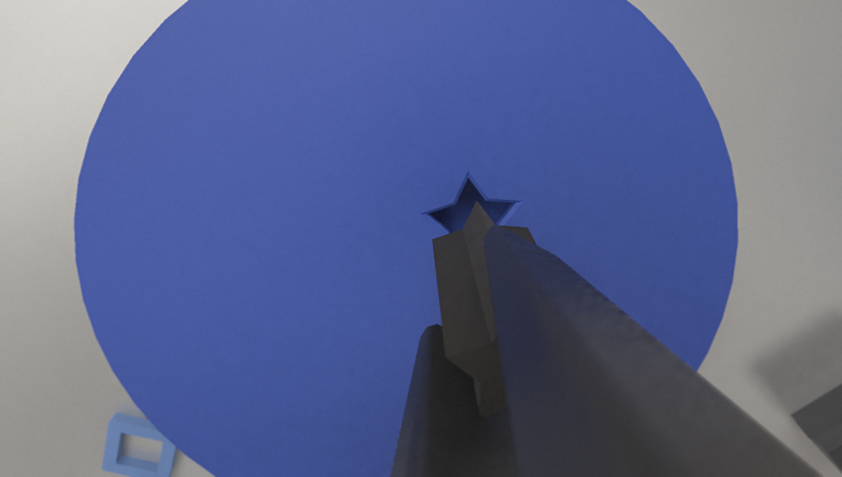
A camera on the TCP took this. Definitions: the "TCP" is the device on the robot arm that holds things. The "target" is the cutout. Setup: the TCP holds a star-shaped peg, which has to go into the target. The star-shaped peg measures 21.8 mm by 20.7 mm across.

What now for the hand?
It's lined up and straight, so push it straight in.
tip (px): [480, 247]
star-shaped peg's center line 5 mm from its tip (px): [483, 256]
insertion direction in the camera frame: [-0.03, -0.38, 0.93]
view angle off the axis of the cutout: 22°
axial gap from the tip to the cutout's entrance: 16.0 mm
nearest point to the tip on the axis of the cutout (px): [480, 248]
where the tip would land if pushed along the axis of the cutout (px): [473, 222]
